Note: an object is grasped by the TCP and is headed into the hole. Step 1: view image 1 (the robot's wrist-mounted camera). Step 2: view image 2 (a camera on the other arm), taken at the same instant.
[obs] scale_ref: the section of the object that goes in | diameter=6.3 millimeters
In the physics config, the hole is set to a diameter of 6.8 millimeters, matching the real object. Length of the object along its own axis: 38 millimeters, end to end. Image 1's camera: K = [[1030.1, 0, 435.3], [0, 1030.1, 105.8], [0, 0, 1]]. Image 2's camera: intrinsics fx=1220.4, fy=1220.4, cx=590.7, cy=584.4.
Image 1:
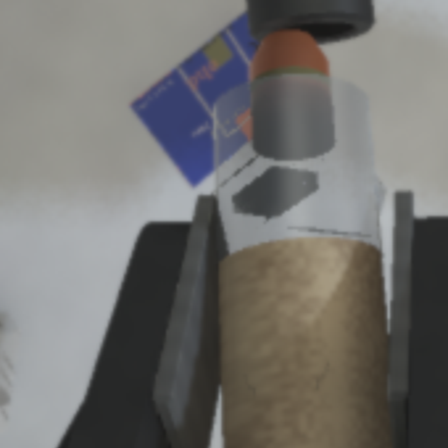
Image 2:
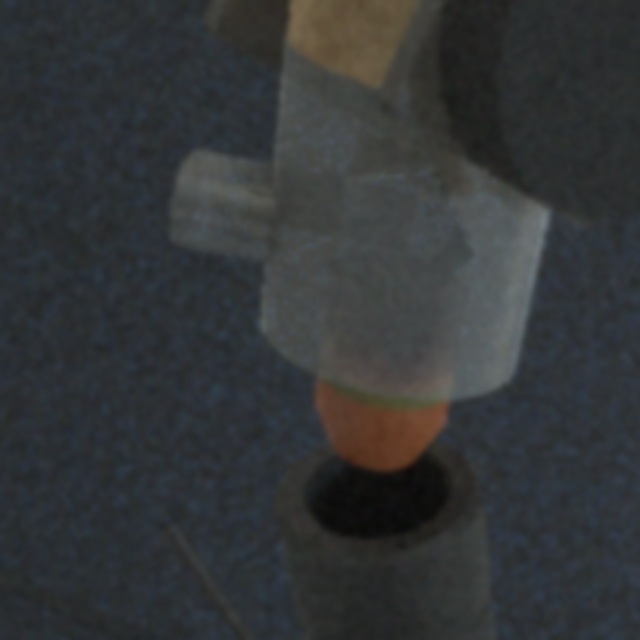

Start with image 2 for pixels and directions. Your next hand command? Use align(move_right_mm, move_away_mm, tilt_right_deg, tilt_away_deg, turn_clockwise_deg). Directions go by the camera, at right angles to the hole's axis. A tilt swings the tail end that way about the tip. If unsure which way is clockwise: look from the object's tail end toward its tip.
align(-0.2, -2.2, -15, -8, 0)
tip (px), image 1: [288, 42]
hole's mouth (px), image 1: [313, 33]
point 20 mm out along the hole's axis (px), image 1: [340, 283]
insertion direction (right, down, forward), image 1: [-0.12, -0.98, 0.14]
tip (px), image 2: [375, 448]
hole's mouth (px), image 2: [377, 489]
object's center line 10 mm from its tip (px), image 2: [404, 255]
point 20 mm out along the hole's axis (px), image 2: [310, 76]
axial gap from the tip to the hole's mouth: 0.8 mm
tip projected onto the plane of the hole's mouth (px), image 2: [376, 459]
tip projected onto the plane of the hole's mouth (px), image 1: [287, 33]
